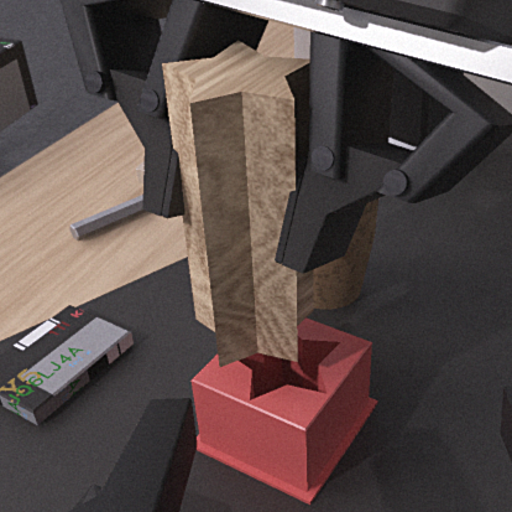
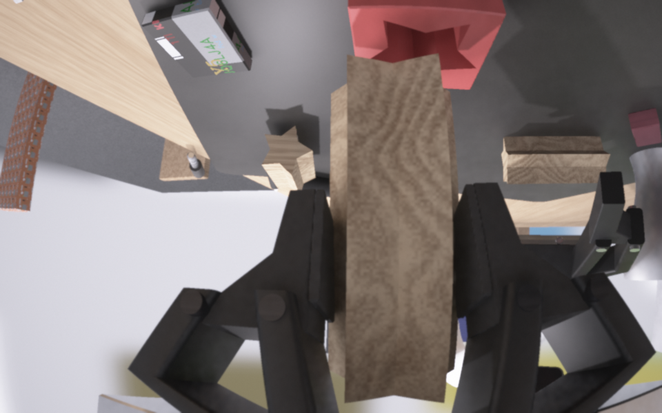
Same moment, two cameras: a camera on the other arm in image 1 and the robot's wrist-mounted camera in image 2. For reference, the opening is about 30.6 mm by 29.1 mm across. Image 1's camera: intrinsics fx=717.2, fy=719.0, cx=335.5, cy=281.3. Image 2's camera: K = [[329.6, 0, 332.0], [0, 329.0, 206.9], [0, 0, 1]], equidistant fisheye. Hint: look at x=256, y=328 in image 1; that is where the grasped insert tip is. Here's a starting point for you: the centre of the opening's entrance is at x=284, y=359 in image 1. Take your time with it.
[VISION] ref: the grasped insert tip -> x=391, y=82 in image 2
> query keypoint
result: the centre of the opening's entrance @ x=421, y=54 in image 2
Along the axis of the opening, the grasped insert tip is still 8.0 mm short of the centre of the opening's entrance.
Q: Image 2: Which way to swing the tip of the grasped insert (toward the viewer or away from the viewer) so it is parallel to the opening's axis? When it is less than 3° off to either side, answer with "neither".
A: neither

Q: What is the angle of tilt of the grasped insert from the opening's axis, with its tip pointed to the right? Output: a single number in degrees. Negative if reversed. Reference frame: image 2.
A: -1

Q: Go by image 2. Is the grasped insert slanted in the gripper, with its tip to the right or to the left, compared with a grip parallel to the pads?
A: right
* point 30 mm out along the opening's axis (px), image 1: x=280, y=265
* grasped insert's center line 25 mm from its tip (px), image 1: x=251, y=249
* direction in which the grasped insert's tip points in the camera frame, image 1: [-0.03, 0.77, 0.64]
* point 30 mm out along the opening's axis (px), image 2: x=428, y=171
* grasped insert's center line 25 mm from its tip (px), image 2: x=395, y=185
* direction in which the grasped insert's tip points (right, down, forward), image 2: [0.01, -0.99, 0.12]
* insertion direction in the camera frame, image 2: [0.04, -0.99, 0.14]
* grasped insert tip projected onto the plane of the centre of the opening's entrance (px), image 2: x=390, y=55
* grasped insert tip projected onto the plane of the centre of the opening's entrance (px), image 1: x=257, y=351

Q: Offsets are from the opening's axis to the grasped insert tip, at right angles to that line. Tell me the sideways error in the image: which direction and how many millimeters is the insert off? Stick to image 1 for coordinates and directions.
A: Left, 6.7 mm
